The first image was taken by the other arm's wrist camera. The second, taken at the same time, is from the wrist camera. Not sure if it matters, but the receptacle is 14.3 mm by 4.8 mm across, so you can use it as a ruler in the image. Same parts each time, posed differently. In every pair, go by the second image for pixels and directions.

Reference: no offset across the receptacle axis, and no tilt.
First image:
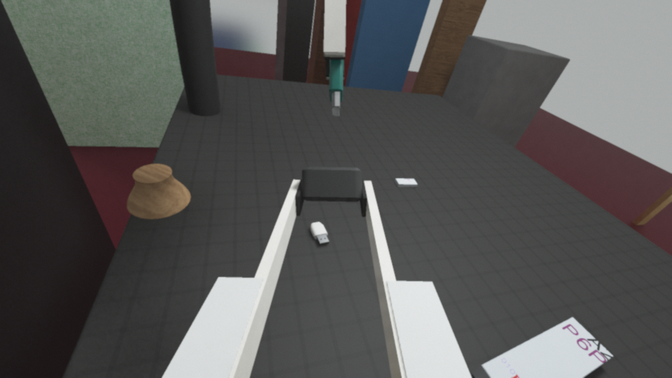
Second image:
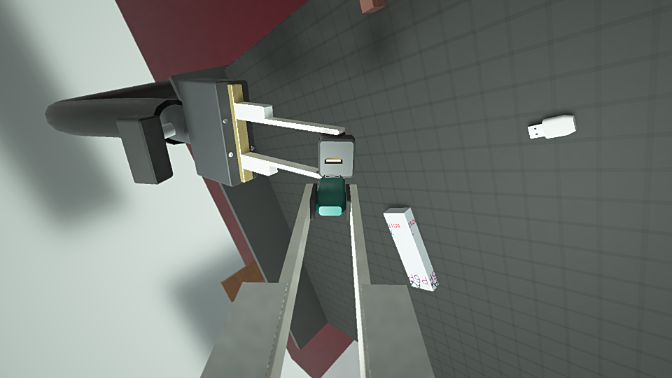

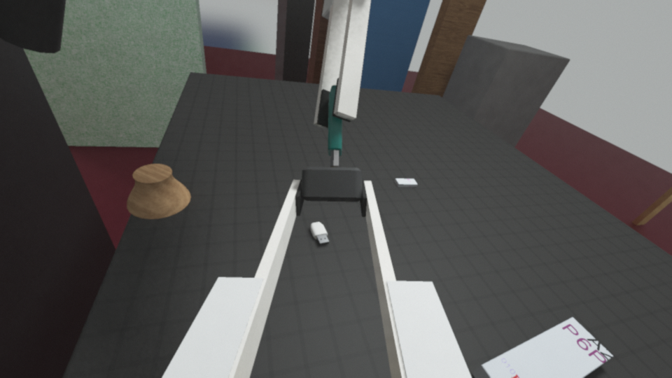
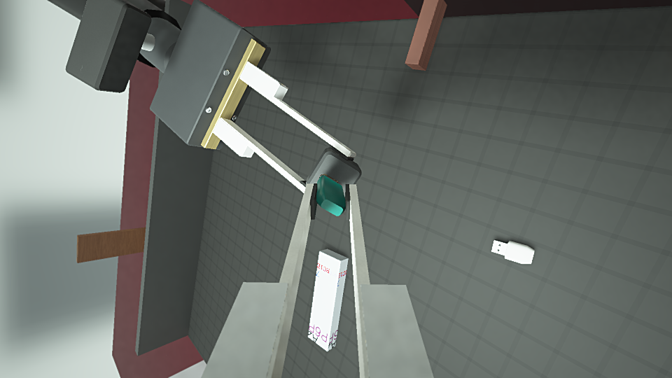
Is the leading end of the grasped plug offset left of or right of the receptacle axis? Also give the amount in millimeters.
0.1 mm left
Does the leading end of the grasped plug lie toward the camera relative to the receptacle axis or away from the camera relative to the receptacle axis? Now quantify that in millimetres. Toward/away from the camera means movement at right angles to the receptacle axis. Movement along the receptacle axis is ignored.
0.0 mm
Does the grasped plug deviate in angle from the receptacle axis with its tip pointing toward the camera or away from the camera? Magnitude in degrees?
0°
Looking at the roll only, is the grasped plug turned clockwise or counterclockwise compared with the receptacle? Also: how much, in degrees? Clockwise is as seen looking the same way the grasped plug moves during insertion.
0°
